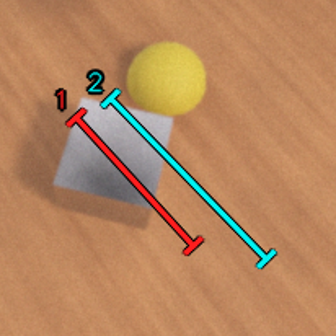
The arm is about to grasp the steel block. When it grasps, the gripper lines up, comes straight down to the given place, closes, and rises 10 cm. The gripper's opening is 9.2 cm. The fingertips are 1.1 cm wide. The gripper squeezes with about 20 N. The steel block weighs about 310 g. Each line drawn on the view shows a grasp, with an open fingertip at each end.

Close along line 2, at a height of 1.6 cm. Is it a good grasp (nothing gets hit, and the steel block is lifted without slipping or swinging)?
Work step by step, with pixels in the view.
Open fingertips: [110, 98] and [266, 259]
Way in: clear.
The fingers overlap it by 0.9 cm from their tips.
They meet a corner or a slope.
That's too steep for friction to hold.
Answer: No.
